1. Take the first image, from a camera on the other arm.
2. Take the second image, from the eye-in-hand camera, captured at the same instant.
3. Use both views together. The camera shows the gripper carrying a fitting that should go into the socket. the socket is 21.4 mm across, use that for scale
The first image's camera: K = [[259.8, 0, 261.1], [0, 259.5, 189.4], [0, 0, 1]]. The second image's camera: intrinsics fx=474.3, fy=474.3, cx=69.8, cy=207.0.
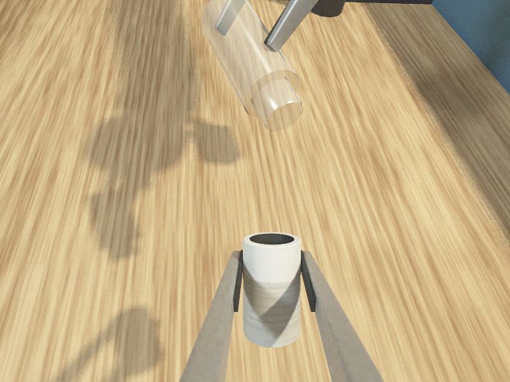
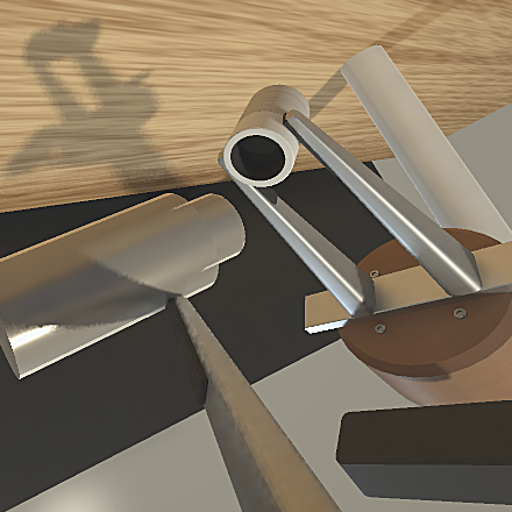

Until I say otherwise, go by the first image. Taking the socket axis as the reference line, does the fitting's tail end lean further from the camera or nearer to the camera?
further

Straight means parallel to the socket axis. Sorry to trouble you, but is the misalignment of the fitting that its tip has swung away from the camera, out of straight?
No

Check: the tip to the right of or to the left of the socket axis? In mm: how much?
6.0 mm right

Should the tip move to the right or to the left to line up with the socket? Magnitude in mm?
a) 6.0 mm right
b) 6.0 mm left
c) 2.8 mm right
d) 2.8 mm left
b

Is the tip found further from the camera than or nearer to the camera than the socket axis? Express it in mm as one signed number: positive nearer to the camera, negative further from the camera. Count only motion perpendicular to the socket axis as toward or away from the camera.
-6.9

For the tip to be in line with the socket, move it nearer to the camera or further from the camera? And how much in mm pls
6.9 mm nearer

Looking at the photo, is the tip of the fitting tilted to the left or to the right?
To the right.

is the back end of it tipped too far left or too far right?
left
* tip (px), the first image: [284, 117]
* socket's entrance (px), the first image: [271, 238]
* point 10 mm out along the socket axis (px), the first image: [271, 217]
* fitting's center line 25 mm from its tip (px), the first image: [263, 81]
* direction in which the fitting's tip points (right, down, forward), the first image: [0.41, 0.85, -0.33]
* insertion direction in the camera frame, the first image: [0.00, 1.00, 0.06]
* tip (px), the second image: [222, 224]
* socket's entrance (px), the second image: [257, 158]
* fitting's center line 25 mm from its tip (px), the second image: [155, 253]
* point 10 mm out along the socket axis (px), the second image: [251, 171]
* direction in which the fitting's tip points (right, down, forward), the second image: [0.89, -0.34, 0.31]
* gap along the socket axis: 58.1 mm
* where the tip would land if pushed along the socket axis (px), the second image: [260, 139]
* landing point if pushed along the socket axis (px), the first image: [284, 235]
